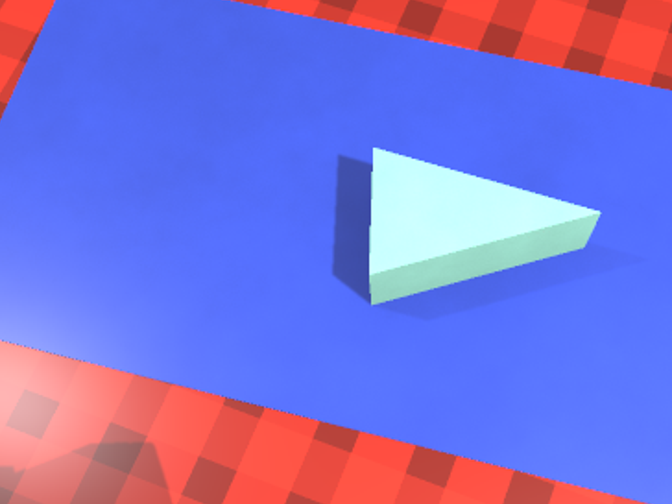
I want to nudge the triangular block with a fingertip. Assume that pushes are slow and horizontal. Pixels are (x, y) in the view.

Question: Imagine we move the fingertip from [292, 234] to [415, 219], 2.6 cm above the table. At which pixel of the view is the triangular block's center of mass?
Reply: [445, 228]

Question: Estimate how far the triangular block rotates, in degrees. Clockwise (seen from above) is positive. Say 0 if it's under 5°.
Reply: 0
